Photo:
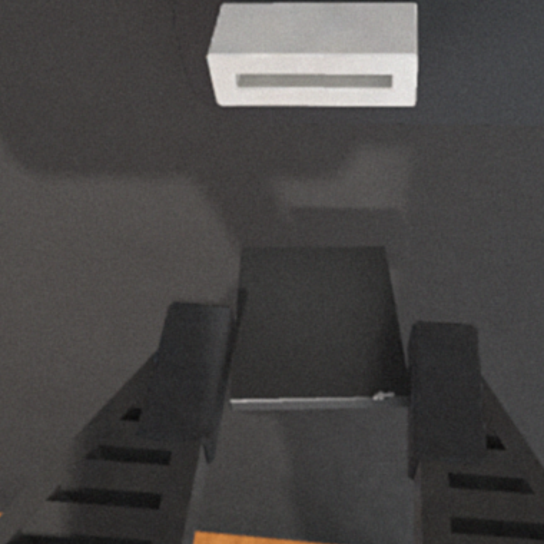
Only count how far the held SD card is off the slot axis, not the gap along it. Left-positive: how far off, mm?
-3.3 mm
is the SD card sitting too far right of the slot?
yes
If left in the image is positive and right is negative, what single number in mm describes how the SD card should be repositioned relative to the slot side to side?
+3.3 mm
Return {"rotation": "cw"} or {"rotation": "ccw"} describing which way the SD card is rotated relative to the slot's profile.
{"rotation": "cw"}
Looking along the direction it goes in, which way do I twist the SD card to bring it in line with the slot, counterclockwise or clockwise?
Twist it 5° counterclockwise.
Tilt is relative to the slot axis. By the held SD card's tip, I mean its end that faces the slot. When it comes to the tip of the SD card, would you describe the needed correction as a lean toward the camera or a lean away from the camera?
Toward
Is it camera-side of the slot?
No.
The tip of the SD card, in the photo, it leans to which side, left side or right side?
left
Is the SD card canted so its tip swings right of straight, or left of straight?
Left
